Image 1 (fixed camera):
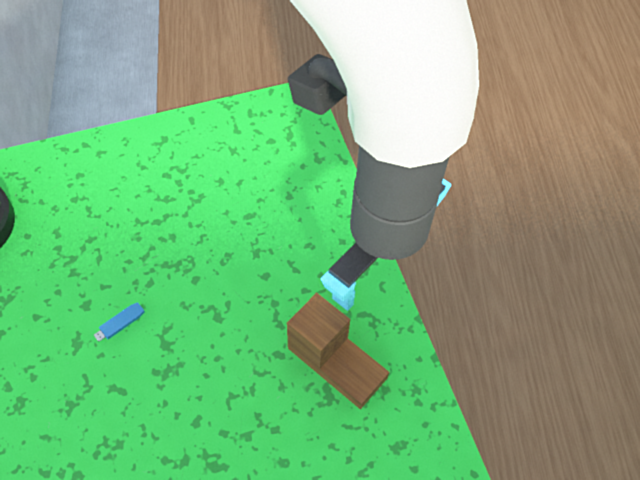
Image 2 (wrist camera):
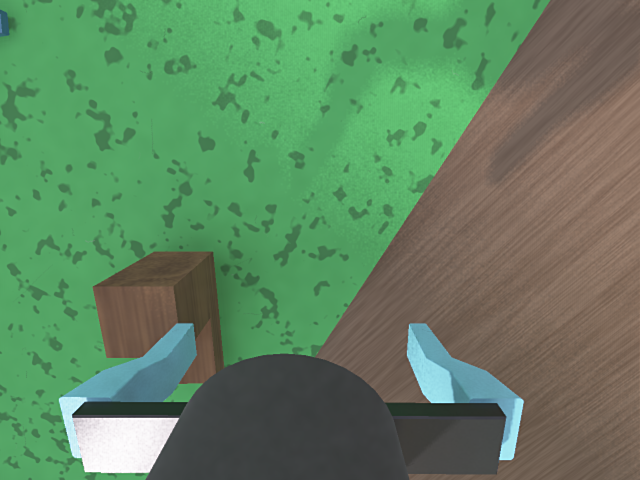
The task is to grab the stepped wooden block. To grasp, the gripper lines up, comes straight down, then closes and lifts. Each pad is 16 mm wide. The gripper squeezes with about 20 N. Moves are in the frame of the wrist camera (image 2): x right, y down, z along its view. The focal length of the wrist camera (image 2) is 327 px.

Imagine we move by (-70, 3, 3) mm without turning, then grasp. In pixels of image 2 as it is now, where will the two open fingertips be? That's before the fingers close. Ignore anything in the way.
(41, 344) and (249, 344)

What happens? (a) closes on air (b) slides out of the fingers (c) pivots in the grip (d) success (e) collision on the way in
a

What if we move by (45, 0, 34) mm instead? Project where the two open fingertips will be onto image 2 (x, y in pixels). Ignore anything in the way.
(301, 320) and (474, 321)

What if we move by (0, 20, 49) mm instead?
(226, 349) and (385, 349)
